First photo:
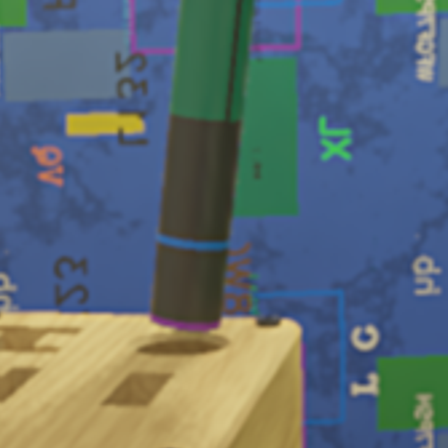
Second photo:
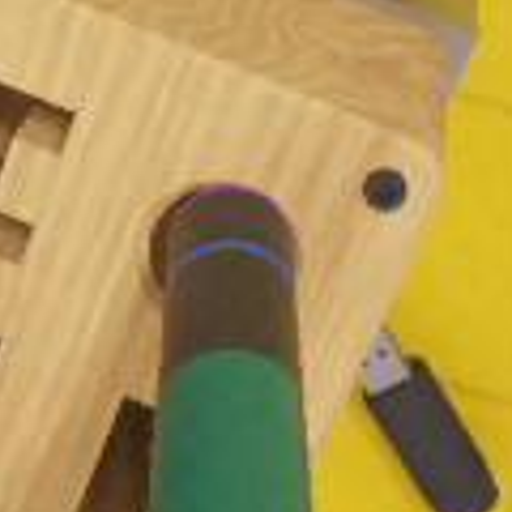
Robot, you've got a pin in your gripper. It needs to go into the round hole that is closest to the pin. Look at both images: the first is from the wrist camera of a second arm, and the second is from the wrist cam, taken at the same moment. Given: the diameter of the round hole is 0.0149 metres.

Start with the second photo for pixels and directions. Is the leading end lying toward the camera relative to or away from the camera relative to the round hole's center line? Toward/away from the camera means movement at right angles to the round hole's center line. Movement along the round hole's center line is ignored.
Toward
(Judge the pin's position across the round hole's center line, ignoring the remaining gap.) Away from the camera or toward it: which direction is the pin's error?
Toward the camera.
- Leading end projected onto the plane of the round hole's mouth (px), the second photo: (233, 231)
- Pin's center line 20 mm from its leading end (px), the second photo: (230, 332)
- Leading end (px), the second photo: (230, 241)
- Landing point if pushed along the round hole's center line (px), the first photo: (185, 338)
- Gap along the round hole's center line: 3 mm
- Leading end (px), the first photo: (185, 322)
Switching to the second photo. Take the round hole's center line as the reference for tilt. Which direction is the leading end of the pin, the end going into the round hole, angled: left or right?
left
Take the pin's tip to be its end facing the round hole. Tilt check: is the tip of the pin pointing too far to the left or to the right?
left
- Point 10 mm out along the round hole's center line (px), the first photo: (177, 284)
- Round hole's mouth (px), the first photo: (179, 343)
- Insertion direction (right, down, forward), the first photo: [0.03, 0.98, 0.21]
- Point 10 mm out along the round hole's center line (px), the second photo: (204, 302)
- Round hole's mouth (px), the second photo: (218, 260)
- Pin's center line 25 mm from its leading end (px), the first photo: (200, 175)
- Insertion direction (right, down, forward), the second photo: [0.12, -0.33, 0.93]
